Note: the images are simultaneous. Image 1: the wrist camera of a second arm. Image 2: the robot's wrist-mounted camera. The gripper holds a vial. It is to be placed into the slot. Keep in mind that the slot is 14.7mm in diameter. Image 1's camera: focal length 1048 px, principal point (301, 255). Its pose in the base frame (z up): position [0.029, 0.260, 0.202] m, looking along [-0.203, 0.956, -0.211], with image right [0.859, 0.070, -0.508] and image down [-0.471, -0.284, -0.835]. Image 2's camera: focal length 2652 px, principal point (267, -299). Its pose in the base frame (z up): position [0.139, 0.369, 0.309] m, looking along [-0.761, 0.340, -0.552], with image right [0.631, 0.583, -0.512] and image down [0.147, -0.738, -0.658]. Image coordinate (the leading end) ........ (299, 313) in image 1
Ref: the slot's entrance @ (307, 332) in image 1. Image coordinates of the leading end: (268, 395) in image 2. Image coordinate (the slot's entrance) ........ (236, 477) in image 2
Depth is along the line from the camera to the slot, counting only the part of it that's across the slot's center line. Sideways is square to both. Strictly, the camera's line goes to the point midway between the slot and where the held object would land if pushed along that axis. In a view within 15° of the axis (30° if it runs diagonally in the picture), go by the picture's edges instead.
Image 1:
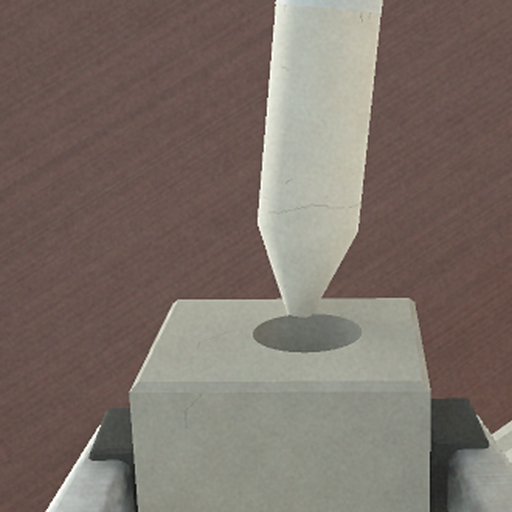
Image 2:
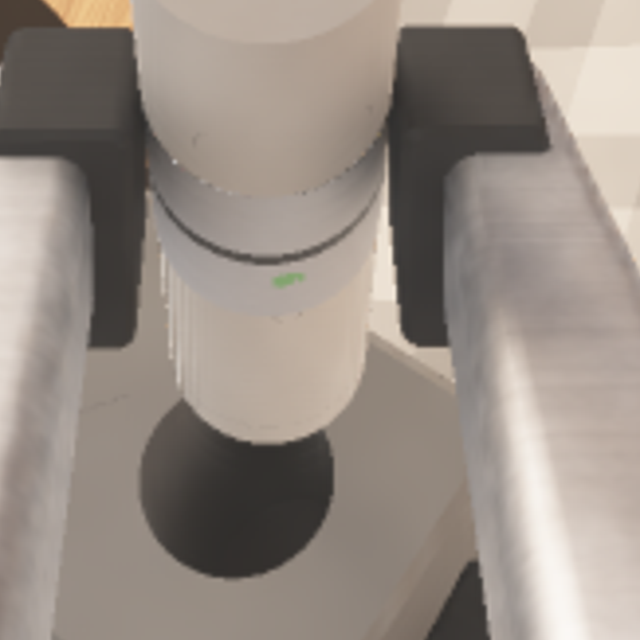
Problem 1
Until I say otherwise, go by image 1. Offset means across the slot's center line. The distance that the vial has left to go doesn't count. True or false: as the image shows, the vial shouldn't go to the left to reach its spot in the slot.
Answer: True

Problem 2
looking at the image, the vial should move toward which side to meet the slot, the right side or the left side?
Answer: the right side

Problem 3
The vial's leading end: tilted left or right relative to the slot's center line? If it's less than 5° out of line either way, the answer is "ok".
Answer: Left

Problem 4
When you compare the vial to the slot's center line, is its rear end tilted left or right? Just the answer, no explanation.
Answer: Right

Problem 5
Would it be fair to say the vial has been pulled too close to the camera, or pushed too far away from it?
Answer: pushed

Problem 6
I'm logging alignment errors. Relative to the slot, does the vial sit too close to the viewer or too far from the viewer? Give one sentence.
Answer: It sits too far from the viewer.

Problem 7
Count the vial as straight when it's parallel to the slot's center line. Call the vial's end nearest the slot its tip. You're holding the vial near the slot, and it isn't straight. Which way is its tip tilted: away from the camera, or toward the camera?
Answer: toward
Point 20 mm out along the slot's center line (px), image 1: (303, 186)
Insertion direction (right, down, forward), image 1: [0.02, 0.96, 0.28]
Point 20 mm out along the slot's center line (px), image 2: (192, 403)
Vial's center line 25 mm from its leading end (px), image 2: (267, 291)
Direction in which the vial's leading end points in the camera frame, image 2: [0.00, 0.51, 0.86]
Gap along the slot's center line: 0.4 mm
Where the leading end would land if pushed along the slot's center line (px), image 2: (269, 396)
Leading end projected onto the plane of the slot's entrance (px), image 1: (299, 316)

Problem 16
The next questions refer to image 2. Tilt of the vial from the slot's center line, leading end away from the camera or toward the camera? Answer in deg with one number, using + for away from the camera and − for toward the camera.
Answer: 4

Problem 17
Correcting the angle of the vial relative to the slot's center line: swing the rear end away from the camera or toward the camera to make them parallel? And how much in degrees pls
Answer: Away, 4°

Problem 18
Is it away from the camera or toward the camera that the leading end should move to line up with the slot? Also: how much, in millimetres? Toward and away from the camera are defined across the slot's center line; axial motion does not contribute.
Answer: Toward, 4.1 mm

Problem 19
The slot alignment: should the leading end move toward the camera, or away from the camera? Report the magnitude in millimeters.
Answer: Toward, 4.1 mm
